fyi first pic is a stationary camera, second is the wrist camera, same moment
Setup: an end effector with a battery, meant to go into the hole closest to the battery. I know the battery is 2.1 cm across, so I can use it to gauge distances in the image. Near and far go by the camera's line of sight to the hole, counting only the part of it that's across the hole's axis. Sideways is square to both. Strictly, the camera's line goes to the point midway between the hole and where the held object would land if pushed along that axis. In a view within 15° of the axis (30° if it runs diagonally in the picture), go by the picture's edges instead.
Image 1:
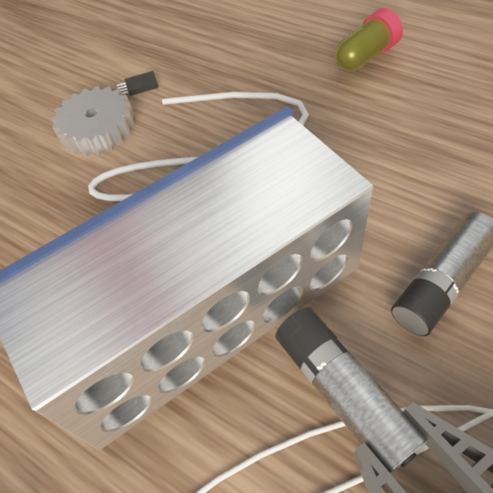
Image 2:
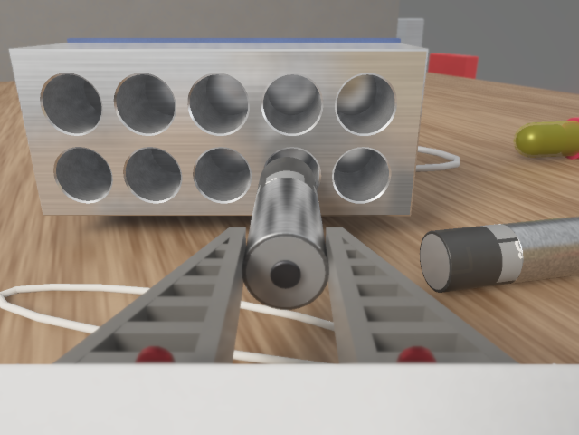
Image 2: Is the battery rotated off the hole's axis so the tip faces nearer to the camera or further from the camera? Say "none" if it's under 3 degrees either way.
none
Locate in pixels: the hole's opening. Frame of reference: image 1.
[282, 304]
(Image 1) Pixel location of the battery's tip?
[293, 323]
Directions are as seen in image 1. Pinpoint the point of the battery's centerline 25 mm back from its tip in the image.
[329, 366]
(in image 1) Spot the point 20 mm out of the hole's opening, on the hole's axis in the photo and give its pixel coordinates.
[310, 337]
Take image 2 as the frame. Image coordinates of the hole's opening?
[291, 175]
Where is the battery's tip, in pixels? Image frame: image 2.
[287, 183]
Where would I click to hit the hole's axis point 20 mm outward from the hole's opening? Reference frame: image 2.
[292, 192]
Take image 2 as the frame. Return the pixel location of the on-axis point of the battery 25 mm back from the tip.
[286, 207]
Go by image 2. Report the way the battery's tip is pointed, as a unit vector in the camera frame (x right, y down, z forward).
[0.01, -0.37, 0.93]
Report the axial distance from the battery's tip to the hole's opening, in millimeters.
10.1
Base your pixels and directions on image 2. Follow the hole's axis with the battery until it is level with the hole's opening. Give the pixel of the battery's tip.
[287, 175]
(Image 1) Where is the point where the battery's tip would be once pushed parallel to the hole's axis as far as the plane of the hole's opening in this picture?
[279, 307]
